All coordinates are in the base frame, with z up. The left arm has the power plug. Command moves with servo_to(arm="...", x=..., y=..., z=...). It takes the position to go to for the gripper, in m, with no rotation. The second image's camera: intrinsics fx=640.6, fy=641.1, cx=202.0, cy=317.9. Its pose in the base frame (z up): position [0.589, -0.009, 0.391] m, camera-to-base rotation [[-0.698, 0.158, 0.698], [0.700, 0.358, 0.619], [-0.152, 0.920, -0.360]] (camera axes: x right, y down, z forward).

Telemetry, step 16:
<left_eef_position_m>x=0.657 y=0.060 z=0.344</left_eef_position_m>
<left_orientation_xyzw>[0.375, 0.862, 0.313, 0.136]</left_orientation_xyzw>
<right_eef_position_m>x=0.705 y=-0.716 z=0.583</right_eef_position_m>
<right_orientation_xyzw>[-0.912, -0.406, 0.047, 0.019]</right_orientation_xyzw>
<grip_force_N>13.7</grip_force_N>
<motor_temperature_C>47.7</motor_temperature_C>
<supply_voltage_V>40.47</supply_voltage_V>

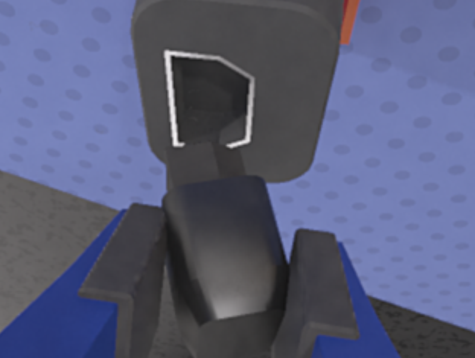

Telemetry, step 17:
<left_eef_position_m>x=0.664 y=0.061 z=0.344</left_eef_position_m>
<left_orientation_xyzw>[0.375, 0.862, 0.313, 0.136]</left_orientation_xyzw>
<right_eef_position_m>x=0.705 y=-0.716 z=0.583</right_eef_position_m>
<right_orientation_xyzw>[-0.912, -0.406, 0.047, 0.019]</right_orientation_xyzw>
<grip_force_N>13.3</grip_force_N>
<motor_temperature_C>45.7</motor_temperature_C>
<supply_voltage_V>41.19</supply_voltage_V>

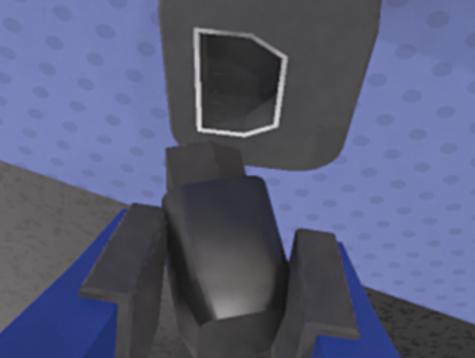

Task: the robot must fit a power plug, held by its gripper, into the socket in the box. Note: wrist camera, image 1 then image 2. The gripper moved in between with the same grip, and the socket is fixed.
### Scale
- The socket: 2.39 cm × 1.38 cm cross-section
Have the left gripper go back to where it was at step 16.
servo_to(arm="left", x=0.657, y=0.060, z=0.344)
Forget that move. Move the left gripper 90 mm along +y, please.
servo_to(arm="left", x=0.664, y=0.151, z=0.344)
